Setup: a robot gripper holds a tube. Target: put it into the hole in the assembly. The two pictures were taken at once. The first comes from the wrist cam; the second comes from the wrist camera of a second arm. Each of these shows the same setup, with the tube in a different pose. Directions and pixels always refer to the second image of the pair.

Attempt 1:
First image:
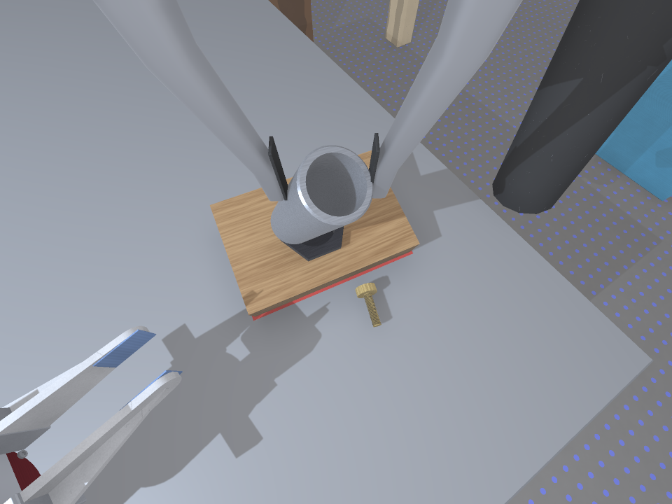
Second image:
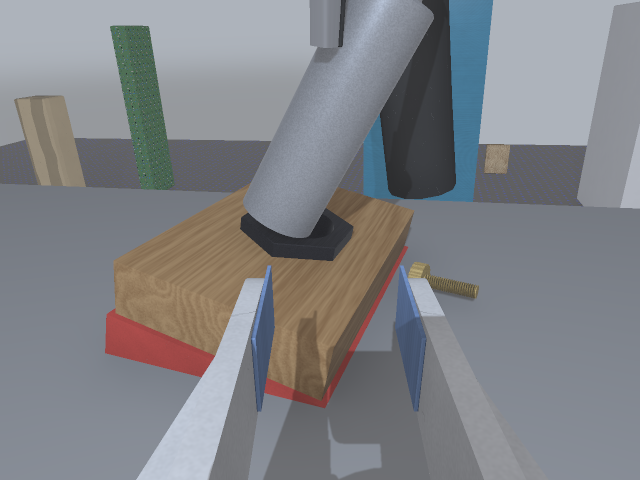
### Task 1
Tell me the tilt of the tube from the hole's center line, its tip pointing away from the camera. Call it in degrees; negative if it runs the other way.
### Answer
-2
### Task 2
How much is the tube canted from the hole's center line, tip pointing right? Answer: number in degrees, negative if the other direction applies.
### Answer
-18
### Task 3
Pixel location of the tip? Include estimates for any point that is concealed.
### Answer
[277, 215]
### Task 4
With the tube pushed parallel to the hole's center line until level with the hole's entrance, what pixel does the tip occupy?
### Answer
[276, 227]

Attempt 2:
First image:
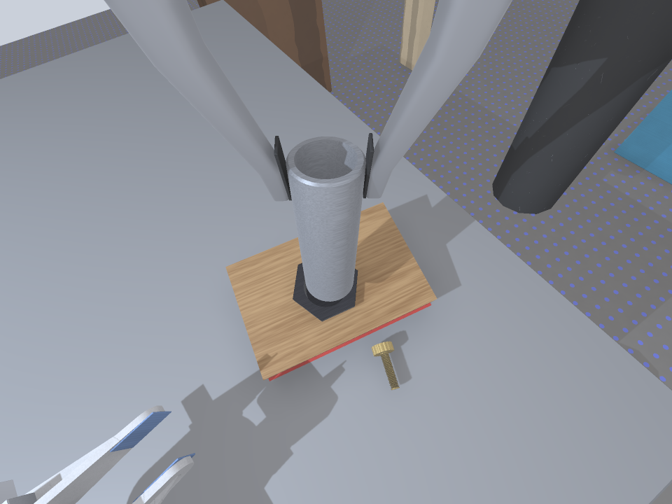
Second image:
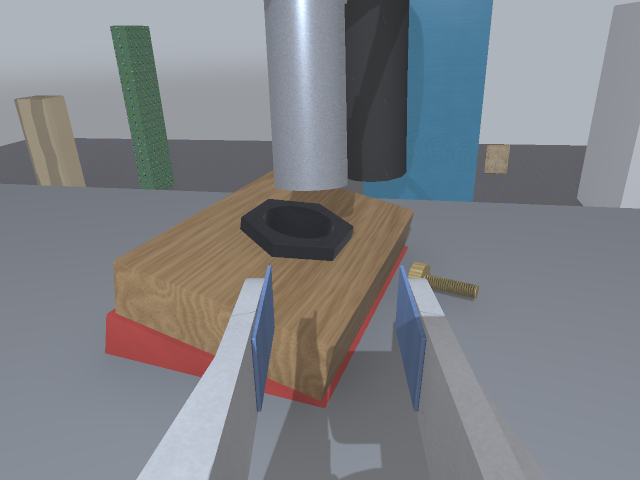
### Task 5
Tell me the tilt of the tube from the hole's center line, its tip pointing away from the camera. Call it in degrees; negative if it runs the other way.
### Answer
-13
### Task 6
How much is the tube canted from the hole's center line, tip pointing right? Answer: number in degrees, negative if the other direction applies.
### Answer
12
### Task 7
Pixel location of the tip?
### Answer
[311, 184]
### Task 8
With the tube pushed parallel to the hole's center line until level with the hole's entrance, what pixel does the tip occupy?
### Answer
[305, 220]

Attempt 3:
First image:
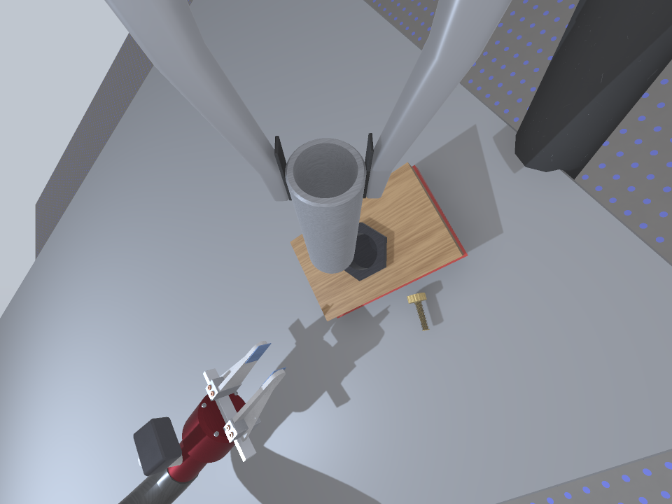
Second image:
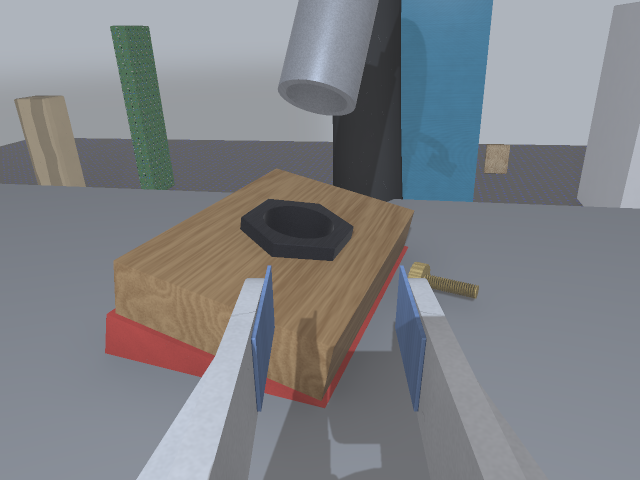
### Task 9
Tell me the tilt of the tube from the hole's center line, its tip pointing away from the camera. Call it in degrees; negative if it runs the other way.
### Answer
-33
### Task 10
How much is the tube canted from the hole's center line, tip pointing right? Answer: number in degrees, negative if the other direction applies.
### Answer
-3
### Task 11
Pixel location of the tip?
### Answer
[316, 98]
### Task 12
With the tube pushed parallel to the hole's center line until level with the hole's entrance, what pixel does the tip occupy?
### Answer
[297, 218]

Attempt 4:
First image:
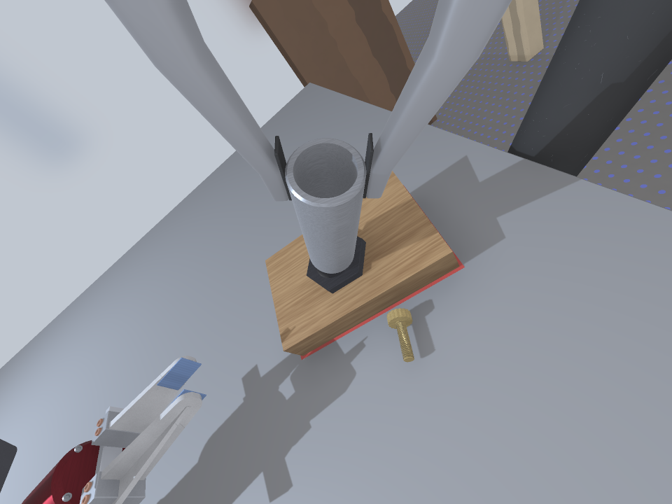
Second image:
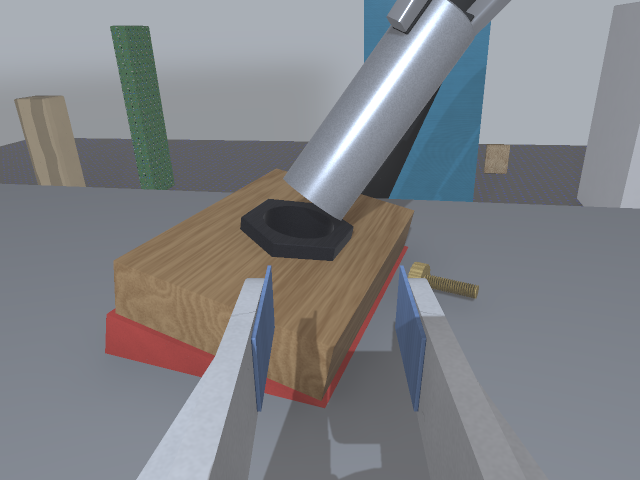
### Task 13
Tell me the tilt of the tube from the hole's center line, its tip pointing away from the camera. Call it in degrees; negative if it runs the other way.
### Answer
-18
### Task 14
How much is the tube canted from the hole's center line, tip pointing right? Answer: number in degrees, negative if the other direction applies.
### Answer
-26
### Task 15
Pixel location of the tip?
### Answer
[312, 199]
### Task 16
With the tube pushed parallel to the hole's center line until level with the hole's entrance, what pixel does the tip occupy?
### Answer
[308, 220]

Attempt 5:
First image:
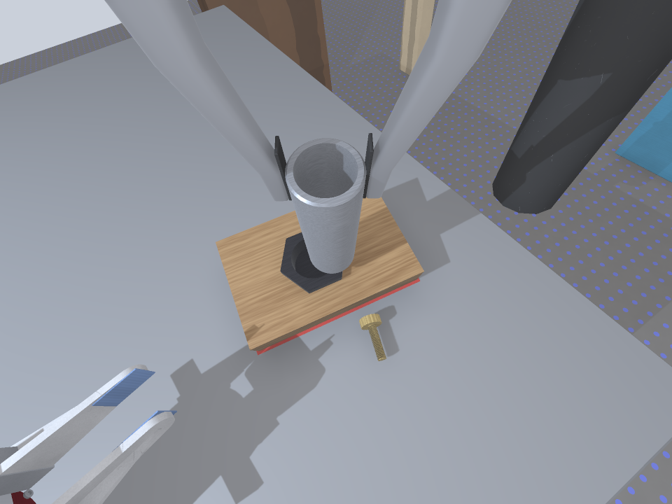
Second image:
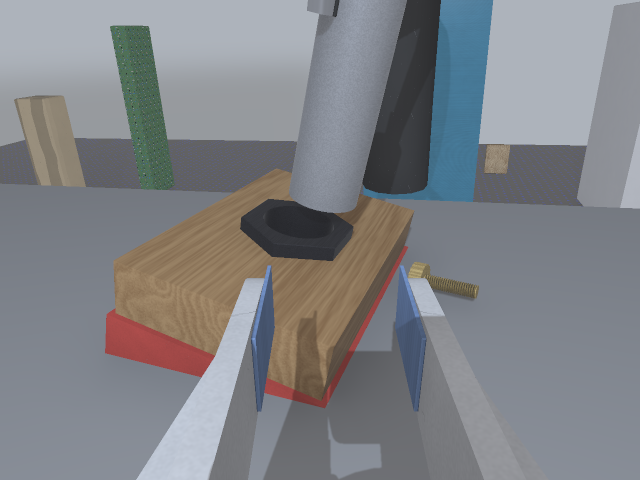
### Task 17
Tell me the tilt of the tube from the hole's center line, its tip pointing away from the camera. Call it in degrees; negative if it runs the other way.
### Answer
0
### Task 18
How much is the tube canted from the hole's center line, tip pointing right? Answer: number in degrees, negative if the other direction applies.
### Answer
-1
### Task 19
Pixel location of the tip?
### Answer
[322, 197]
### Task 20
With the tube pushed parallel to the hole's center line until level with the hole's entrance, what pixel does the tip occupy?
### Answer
[319, 214]

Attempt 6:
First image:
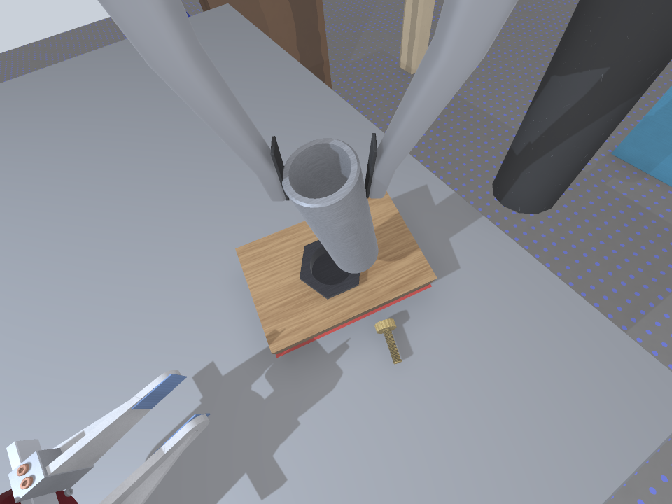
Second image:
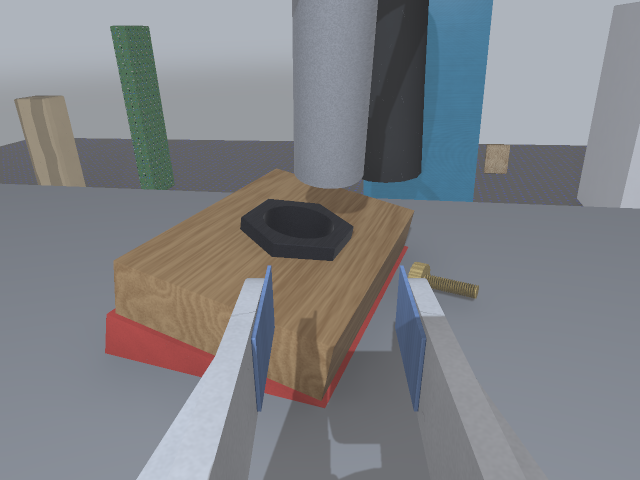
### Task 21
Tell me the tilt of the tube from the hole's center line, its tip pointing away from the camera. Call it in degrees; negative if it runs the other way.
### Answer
8
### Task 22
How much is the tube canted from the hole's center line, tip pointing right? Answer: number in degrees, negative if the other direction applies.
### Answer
8
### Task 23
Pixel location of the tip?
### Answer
[328, 171]
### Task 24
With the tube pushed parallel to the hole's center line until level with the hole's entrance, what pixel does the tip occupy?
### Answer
[321, 211]
